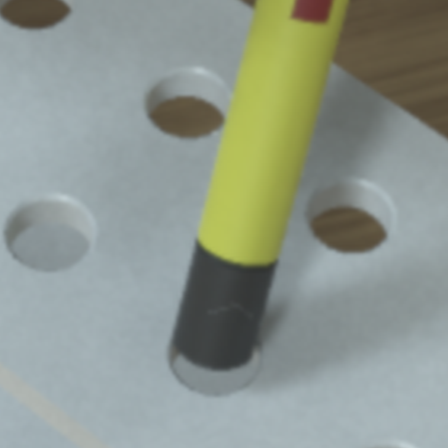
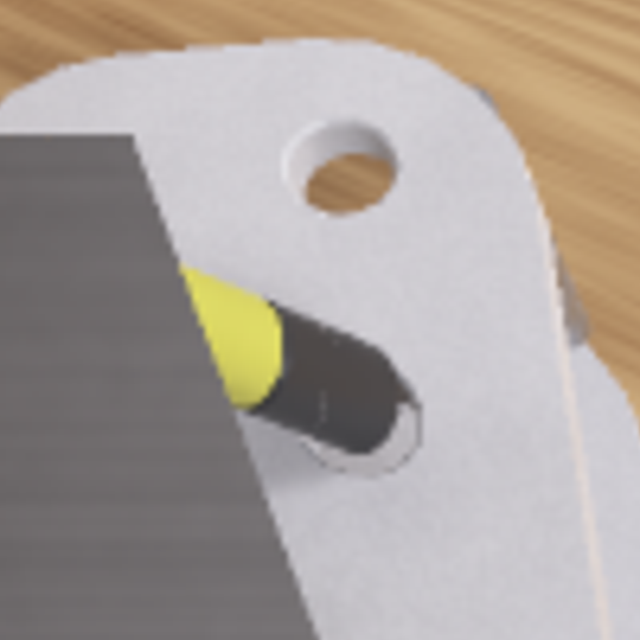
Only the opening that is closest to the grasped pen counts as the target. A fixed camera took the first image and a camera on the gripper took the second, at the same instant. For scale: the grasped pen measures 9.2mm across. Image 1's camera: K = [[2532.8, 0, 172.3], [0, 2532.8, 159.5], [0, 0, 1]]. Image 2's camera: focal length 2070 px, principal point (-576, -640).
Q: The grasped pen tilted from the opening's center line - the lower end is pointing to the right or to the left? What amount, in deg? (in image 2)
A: 31° right
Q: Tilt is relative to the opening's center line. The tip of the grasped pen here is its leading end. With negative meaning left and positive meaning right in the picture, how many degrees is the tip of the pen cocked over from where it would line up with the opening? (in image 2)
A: 31°
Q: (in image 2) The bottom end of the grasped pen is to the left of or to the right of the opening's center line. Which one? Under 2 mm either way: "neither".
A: neither
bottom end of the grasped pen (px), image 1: (210, 353)
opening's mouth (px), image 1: (215, 354)
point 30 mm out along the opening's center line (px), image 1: (227, 203)
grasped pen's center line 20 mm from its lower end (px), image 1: (251, 195)
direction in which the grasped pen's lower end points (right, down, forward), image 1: [-0.21, 0.88, 0.42]
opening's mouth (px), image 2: (357, 416)
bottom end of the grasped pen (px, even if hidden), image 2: (366, 400)
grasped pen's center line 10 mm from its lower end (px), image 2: (278, 364)
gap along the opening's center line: 2 mm
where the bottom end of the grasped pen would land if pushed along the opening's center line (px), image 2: (373, 413)
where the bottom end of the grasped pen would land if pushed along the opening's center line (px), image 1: (209, 363)
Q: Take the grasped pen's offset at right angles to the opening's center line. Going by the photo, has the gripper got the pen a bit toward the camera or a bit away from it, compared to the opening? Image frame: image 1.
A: A bit toward the camera, 1 mm.
